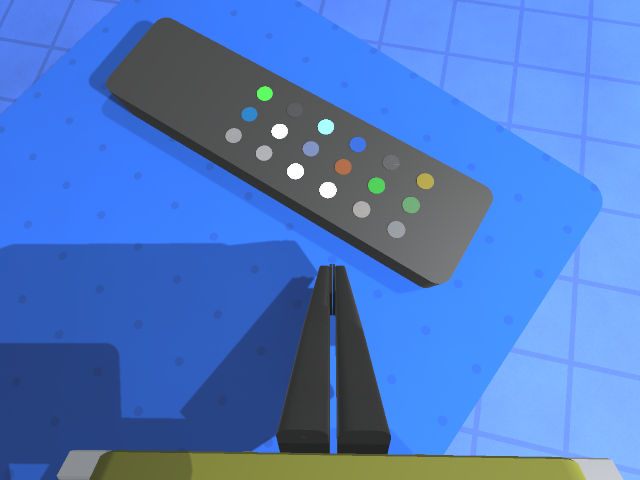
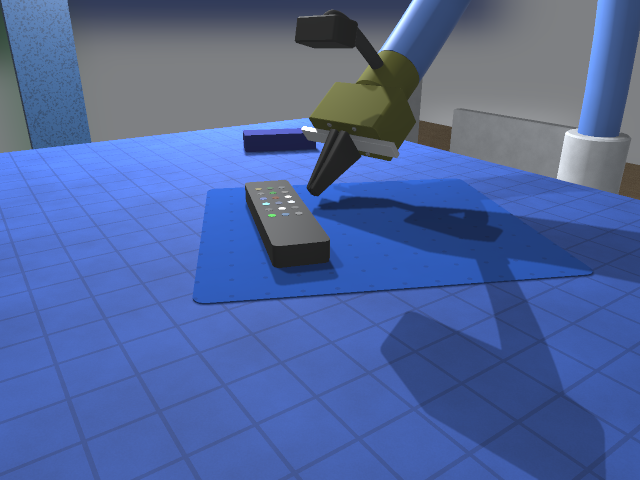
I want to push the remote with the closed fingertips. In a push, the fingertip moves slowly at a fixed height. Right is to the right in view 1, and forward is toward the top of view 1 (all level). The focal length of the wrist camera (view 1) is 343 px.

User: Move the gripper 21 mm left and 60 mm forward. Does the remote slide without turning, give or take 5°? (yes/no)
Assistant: no

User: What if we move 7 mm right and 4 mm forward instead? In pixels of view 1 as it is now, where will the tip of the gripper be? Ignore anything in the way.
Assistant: (350, 264)

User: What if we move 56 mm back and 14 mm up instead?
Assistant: (333, 443)

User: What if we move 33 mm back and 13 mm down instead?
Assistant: (332, 358)

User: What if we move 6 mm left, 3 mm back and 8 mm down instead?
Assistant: (319, 284)
